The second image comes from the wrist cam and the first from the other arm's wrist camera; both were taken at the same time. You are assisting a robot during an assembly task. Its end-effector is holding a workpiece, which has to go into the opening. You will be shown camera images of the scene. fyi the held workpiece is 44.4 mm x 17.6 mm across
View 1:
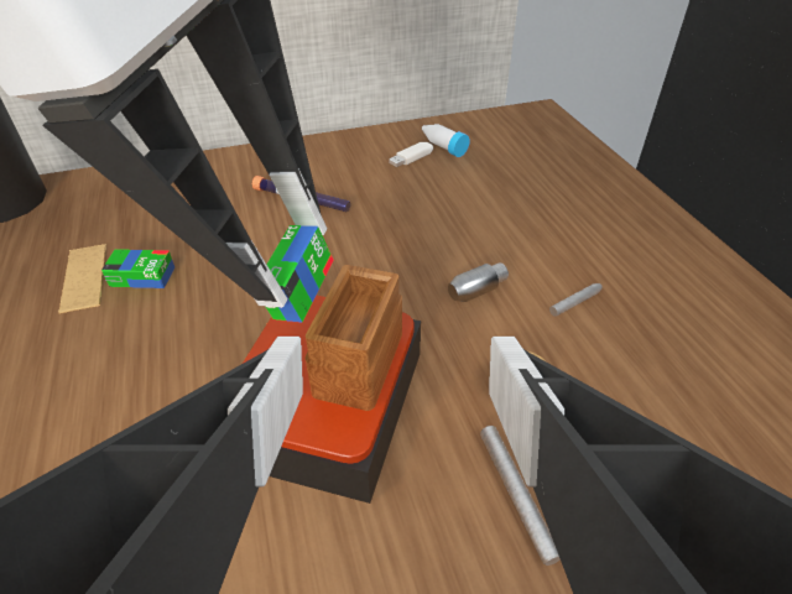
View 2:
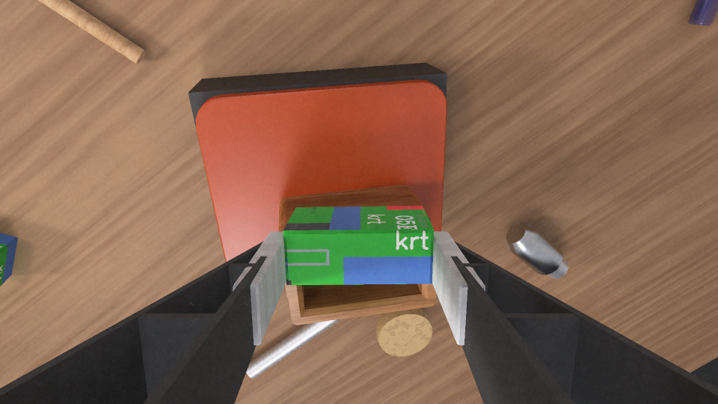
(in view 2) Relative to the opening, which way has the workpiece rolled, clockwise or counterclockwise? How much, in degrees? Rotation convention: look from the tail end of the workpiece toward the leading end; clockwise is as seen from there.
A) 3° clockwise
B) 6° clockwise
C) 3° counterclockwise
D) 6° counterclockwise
A
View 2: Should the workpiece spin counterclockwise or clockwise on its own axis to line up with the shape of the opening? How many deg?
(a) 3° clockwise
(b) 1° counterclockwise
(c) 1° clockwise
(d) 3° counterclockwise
d
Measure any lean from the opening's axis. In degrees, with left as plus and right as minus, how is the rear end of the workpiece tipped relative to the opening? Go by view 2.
+6°
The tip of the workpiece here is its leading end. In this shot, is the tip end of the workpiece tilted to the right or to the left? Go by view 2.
It's tilted to the right.
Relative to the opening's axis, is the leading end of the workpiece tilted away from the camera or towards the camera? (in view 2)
away
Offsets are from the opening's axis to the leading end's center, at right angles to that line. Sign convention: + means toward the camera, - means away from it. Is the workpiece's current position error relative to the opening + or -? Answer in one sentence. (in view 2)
The error is +.
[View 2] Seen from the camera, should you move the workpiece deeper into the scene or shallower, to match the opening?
Deeper
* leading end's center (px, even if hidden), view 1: x=305, y=289
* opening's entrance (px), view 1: x=354, y=304
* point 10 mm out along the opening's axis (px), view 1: x=353, y=290
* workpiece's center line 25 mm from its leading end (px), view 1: x=287, y=257
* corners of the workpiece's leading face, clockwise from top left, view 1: x=307, y=260, x=332, y=262, x=302, y=322, x=276, y=319
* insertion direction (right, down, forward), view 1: [0.01, 0.73, 0.68]
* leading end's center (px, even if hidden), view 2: x=359, y=229
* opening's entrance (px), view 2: x=363, y=282
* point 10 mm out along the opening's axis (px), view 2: x=368, y=298
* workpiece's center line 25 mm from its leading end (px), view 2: x=358, y=255
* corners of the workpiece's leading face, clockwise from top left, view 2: x=299, y=208, x=419, y=207, x=418, y=249, x=301, y=250
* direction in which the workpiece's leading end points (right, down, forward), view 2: [0.01, -0.26, 0.97]
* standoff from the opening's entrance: 5.0 mm
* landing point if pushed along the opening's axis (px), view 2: x=357, y=222
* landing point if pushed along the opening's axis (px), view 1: x=306, y=296
